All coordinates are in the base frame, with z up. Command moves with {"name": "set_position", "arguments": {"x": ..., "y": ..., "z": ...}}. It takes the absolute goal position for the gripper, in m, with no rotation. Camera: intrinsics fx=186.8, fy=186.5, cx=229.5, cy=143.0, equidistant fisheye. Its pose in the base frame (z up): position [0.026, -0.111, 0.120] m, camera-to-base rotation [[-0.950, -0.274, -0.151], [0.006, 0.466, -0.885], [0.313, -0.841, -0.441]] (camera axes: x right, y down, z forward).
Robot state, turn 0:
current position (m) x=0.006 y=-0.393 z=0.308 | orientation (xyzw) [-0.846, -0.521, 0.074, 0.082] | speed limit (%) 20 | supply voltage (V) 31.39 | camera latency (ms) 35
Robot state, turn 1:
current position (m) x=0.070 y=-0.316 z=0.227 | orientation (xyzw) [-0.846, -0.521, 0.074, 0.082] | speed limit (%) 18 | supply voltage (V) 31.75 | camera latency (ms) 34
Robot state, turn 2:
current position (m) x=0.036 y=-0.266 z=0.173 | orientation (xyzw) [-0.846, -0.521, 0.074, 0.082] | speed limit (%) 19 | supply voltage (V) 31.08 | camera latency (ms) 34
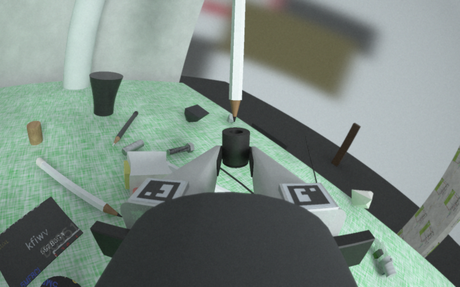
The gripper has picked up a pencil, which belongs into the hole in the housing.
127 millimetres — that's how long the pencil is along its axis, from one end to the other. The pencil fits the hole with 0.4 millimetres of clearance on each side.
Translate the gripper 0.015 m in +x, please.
{"name": "set_position", "arguments": {"x": 0.051, "y": -0.266, "z": 0.173}}
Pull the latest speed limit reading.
19%
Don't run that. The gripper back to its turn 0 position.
{"name": "set_position", "arguments": {"x": 0.006, "y": -0.393, "z": 0.308}}
